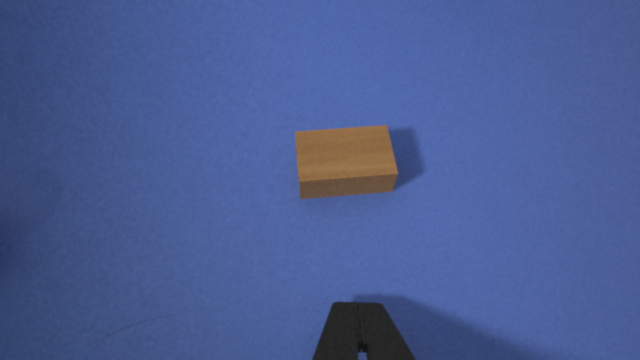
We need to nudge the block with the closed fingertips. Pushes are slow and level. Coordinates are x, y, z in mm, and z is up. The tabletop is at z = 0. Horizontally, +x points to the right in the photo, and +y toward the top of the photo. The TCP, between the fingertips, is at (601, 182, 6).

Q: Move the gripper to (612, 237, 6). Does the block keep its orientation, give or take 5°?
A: No
